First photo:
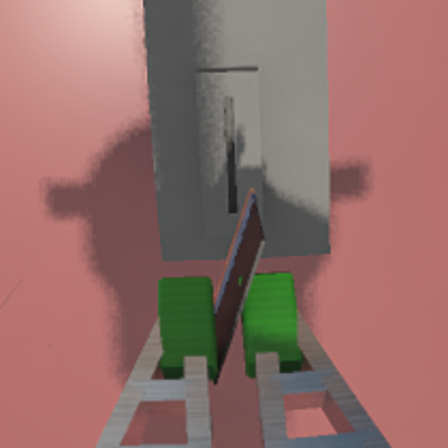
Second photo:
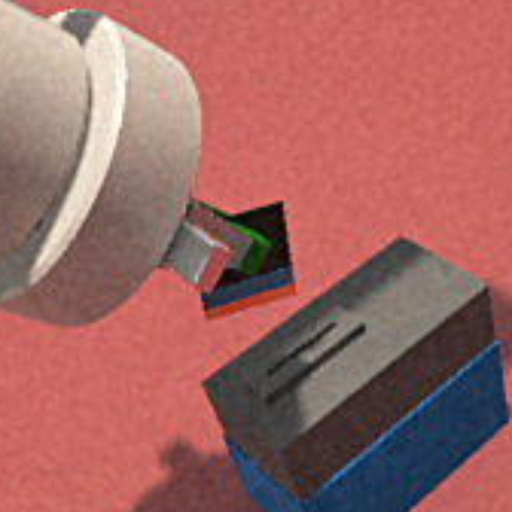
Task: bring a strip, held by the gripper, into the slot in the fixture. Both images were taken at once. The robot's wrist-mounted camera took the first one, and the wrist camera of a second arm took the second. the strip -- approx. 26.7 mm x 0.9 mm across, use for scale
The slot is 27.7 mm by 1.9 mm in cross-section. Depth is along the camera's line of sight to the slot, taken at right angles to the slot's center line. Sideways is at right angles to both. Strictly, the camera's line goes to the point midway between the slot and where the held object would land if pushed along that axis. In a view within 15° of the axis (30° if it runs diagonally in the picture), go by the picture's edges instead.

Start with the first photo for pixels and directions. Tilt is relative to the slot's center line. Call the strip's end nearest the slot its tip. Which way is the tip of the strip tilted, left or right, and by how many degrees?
Left, 2 degrees

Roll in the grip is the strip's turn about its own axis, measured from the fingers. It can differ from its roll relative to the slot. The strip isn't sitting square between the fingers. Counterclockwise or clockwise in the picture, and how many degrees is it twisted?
Clockwise, 20°

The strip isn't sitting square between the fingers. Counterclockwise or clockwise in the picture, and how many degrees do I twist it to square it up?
Counterclockwise, 20°

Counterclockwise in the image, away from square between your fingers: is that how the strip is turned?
No

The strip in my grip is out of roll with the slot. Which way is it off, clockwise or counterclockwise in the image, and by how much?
Clockwise, by 20°.

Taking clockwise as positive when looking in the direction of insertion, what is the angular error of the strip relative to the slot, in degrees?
20°

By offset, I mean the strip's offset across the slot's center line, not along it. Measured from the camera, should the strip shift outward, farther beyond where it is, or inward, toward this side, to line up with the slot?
Inward

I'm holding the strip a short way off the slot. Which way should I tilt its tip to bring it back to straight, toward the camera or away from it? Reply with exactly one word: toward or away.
toward

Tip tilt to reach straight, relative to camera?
7° toward the camera.

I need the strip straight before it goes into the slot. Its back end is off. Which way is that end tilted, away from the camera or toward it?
Toward the camera.
